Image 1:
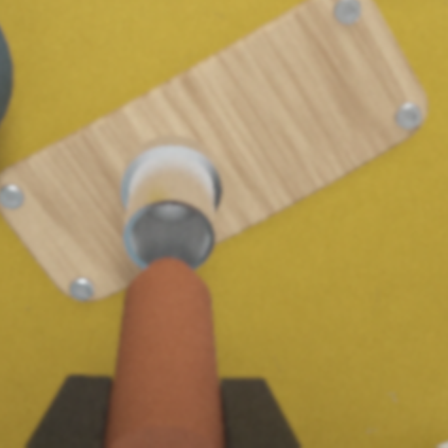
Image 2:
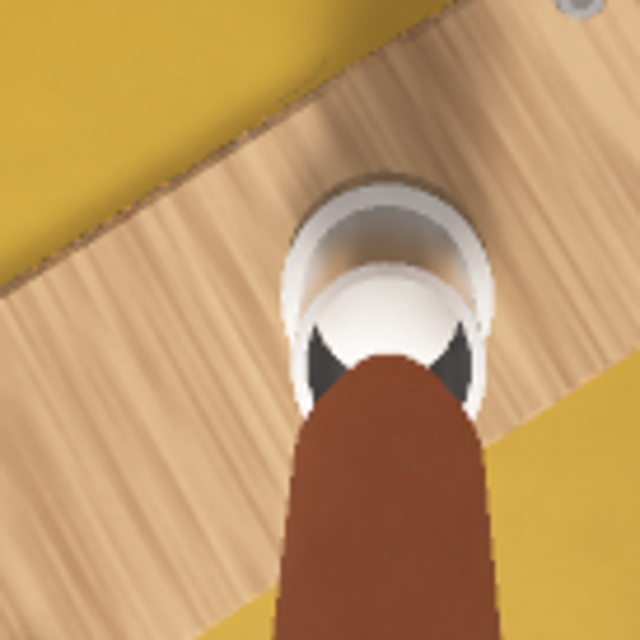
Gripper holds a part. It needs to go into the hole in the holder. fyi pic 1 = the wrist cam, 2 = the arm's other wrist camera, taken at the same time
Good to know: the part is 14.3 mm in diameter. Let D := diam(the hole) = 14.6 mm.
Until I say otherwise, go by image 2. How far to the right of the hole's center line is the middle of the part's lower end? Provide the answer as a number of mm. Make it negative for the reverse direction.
-0.1
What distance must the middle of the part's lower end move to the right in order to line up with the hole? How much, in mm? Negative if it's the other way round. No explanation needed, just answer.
0.1
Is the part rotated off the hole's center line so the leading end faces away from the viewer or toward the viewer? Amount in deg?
toward, 7°
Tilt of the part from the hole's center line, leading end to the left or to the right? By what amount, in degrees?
right, 1°
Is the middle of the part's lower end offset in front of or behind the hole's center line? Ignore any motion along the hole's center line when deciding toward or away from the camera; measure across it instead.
in front
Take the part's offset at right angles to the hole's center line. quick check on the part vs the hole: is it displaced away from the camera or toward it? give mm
toward the camera, 1.1 mm
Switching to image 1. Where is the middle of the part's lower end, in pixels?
(168, 280)
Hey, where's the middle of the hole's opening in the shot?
(169, 238)
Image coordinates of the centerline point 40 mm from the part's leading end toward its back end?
(165, 411)
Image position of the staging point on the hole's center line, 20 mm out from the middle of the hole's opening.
(166, 299)
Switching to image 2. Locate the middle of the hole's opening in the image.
(388, 365)
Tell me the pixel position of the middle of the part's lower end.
(389, 407)
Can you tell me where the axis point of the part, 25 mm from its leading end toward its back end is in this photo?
(387, 605)
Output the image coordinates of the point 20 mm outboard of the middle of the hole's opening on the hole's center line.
(391, 460)
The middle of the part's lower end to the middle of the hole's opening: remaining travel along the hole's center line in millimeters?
12.5 mm
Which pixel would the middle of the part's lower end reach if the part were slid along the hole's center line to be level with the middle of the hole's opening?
(387, 352)
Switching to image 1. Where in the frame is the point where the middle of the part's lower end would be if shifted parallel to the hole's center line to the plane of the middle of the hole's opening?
(169, 243)
